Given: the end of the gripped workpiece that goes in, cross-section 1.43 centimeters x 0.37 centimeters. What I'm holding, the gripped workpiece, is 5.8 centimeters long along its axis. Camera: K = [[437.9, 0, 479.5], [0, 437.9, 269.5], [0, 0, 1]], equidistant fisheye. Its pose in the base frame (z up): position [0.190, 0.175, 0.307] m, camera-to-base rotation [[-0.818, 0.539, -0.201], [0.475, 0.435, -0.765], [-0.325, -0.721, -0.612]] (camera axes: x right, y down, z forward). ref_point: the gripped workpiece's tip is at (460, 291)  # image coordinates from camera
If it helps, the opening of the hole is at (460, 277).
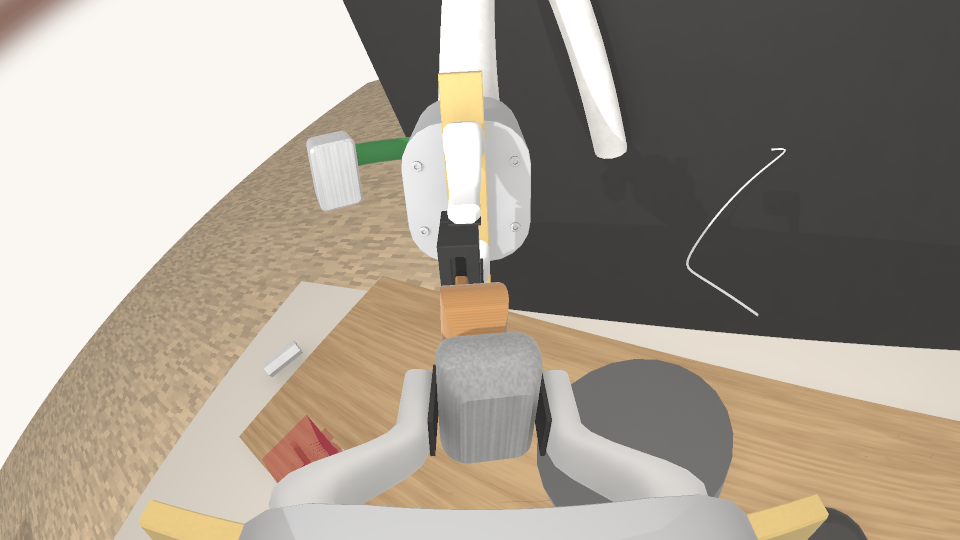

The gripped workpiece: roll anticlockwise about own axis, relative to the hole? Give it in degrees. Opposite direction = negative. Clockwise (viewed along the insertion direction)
-4
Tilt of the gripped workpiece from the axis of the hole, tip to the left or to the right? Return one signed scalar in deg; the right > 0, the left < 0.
-8
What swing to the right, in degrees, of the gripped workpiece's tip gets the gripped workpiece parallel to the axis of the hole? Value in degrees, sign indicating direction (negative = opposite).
8
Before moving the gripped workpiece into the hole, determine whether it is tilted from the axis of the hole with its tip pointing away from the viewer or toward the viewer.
Away
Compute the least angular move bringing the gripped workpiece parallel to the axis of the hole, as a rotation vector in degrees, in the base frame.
[-1, 2, -10]
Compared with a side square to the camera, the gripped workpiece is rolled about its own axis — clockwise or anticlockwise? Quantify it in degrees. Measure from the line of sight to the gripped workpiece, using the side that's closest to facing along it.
Clockwise, 12 degrees
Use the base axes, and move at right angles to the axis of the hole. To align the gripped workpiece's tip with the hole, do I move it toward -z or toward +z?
-z
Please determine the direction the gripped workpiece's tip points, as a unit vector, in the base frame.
[-0.29, -0.95, -0.13]
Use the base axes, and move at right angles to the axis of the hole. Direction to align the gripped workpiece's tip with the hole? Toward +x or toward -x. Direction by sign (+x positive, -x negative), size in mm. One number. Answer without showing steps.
1
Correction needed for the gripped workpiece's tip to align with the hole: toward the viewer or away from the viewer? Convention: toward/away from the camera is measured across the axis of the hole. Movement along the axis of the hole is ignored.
Away
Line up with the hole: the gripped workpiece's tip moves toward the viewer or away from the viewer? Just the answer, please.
Away
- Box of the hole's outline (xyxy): [451, 257, 468, 295]
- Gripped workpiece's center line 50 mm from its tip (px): (488, 406)
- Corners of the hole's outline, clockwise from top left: (451, 258), (465, 257), (468, 294), (454, 295)
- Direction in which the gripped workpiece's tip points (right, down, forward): [-0.16, -0.47, 0.86]
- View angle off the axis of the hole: 35 degrees
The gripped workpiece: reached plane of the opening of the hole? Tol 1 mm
No
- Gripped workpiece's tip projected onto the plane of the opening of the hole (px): (460, 271)
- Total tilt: 10 degrees
